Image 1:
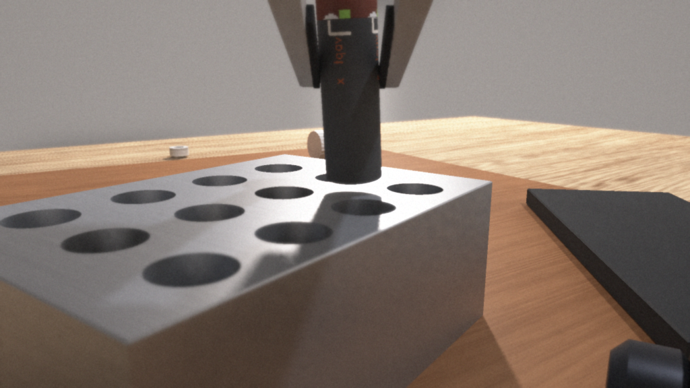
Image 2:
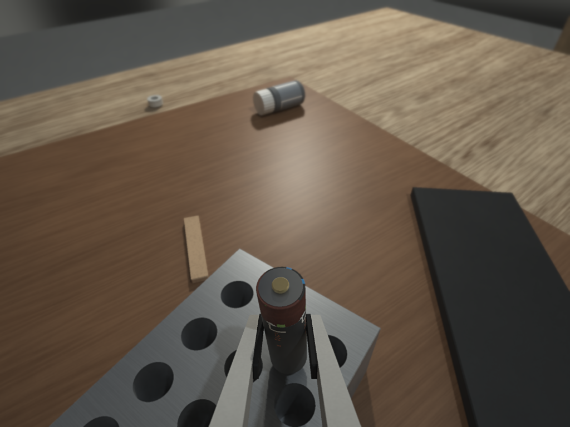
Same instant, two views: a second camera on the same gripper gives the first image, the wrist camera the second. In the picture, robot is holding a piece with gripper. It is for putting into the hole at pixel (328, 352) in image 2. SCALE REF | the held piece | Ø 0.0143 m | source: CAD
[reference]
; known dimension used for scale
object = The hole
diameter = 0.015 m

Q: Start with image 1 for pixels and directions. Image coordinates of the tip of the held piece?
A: (354, 178)
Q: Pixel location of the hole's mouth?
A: (414, 188)
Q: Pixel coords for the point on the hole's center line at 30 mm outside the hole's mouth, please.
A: (419, 71)
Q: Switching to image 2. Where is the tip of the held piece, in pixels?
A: (288, 355)
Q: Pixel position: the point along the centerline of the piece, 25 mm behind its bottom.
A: (285, 326)
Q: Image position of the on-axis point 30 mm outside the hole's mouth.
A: (335, 310)
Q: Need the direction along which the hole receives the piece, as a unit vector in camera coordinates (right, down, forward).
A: [0.00, 0.74, 0.68]
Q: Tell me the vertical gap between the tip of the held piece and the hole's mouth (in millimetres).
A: 3.3
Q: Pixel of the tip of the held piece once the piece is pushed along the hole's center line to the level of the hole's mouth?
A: (288, 359)
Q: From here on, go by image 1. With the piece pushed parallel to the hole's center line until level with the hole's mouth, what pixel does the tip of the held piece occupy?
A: (353, 190)
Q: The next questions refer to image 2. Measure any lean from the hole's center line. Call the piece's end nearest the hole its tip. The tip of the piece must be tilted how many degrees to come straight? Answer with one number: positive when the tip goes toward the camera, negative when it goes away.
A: +5°
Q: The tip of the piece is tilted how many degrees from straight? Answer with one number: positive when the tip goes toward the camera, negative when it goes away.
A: -5°
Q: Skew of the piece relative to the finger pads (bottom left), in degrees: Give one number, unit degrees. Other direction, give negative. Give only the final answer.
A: -3
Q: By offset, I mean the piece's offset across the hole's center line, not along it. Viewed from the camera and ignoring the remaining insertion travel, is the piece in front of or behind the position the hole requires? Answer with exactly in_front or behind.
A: in_front
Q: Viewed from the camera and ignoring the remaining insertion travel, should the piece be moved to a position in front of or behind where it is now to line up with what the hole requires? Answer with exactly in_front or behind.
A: behind
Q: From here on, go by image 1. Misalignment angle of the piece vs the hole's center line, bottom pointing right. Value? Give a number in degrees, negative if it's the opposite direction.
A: +3
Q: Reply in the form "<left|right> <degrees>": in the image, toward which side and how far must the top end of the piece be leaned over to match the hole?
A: right 3
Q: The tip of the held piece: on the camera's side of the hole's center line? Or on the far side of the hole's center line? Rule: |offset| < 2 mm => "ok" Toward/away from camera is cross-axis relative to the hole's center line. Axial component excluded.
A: camera's side
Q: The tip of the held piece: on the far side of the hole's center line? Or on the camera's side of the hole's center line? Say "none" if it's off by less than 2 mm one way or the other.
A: camera's side
